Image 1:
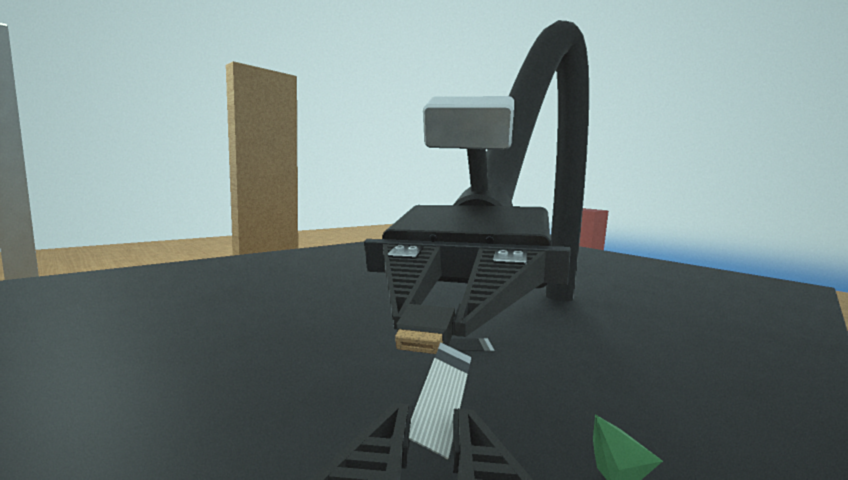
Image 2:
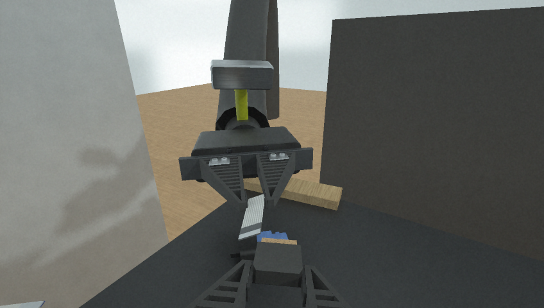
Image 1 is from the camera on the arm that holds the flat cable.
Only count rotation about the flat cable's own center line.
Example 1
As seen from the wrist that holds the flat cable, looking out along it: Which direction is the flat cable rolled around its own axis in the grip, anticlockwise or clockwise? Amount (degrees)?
clockwise, 19 degrees
